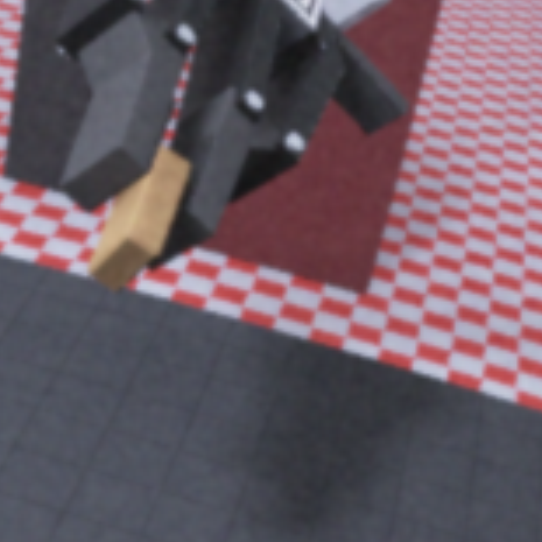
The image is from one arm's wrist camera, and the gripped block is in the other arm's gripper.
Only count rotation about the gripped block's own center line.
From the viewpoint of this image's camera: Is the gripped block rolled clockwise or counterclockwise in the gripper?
counterclockwise
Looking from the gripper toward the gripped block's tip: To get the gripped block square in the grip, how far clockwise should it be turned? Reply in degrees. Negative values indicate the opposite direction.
-10
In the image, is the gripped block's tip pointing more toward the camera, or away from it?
toward
